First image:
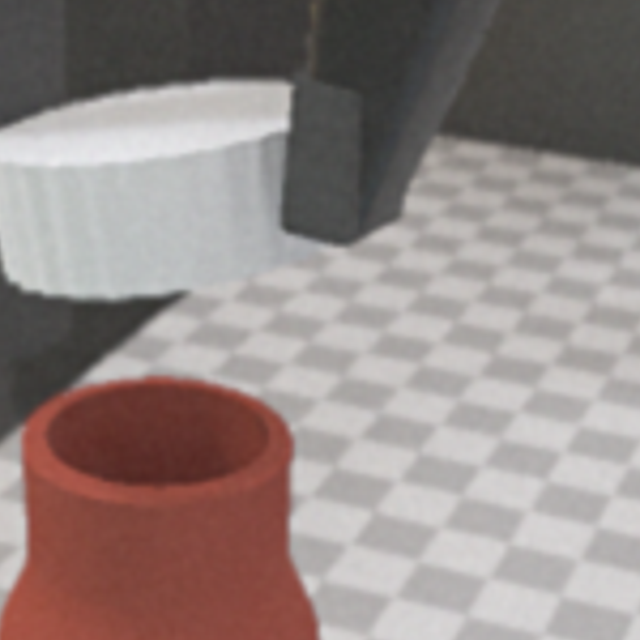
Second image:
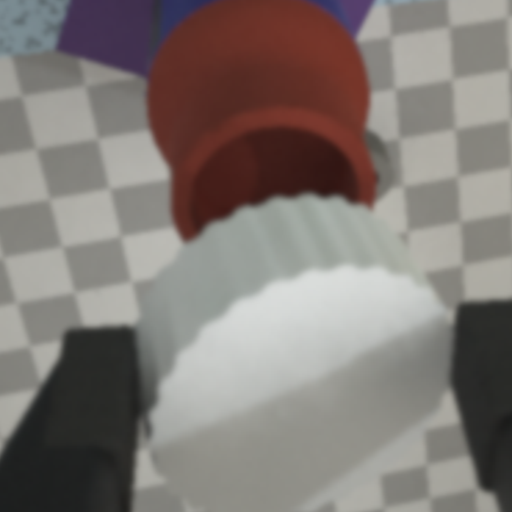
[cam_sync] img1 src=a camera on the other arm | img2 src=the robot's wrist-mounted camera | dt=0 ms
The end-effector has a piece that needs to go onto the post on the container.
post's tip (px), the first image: (158, 432)
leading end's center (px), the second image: (278, 318)
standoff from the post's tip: 23.8 mm
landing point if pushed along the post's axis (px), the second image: (263, 207)
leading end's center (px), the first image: (176, 243)

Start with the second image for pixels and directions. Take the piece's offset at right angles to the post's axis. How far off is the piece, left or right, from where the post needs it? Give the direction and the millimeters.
2.0 mm left

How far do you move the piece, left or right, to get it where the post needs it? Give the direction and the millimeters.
2.0 mm right
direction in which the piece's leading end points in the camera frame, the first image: [0.12, 0.89, 0.44]
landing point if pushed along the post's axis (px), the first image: (176, 432)

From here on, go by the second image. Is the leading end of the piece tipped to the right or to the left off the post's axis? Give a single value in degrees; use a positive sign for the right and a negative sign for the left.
-10.5

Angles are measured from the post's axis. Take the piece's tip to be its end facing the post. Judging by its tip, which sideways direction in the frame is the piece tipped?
Left
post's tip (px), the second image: (275, 200)
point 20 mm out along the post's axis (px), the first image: (156, 275)
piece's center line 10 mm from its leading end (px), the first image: (162, 153)

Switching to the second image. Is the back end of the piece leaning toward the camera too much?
No

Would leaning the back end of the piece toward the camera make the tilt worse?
No
